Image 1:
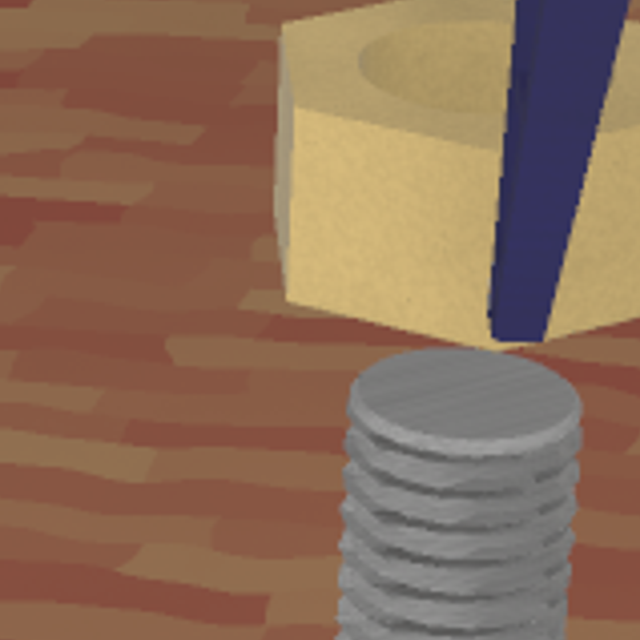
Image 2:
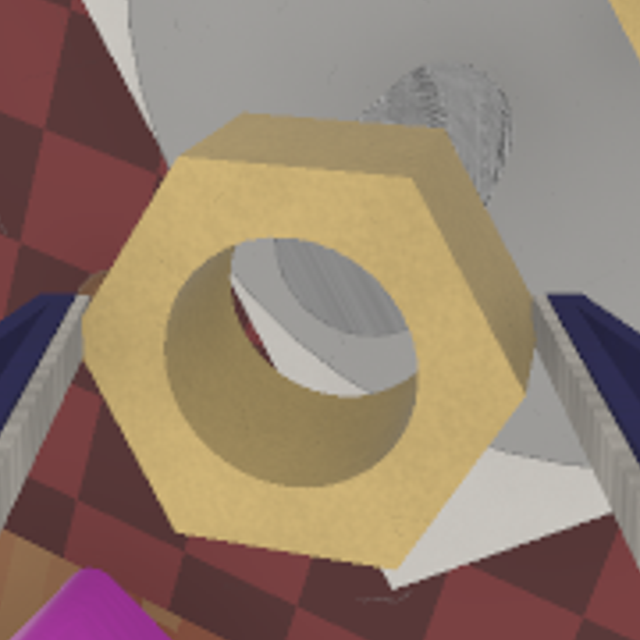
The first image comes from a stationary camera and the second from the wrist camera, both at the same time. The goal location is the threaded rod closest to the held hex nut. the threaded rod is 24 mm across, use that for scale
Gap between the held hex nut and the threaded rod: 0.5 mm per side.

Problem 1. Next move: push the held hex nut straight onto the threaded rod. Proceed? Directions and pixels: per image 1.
Yes. It's lined up and straight, so guide it straight on.
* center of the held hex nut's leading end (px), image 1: (474, 259)
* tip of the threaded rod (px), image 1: (466, 393)
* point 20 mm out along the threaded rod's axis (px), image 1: (477, 208)
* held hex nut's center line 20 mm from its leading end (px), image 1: (485, 70)
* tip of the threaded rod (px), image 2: (363, 248)
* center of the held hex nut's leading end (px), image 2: (337, 289)
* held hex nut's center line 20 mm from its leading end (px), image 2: (288, 362)
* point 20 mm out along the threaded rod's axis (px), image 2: (324, 306)
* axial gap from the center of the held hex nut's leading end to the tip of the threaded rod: 14.6 mm
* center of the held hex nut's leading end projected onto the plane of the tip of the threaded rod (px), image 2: (364, 249)
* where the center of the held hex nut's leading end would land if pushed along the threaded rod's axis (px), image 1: (466, 393)
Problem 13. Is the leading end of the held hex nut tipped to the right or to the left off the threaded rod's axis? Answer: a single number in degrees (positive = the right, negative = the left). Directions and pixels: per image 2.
0.0
